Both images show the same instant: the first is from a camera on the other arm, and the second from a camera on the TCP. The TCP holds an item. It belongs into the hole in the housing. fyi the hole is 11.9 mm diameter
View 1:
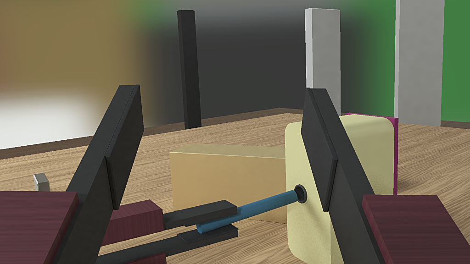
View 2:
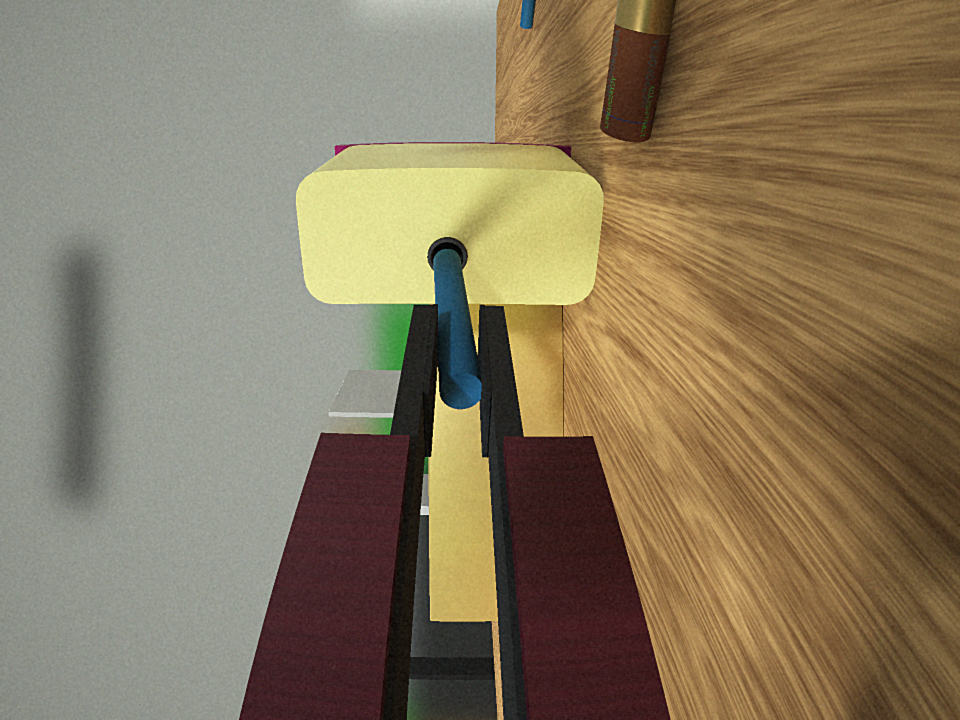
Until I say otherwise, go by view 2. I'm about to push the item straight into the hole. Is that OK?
Not yet. Tilt the item's back end 4° left, pivoting on its tip. Shift the item 0.8 mm away from the camera. Then guide it straight in.
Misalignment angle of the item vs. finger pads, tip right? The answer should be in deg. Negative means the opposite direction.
-4
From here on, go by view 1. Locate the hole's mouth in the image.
(299, 194)
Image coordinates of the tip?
(293, 196)
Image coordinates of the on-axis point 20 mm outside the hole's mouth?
(278, 199)
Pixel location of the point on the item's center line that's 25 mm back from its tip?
(267, 204)
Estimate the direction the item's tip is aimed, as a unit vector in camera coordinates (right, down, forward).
[0.86, -0.19, 0.48]
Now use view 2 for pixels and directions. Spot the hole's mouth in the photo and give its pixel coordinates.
(447, 257)
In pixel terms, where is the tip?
(447, 261)
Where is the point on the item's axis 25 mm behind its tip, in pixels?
(449, 288)
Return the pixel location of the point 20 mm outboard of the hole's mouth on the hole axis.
(445, 277)
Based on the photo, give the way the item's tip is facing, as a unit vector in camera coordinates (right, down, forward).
[-0.08, -0.51, 0.86]
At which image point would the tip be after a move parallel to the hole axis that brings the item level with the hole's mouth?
(447, 255)
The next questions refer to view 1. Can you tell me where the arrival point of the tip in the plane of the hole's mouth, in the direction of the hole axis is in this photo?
(300, 194)
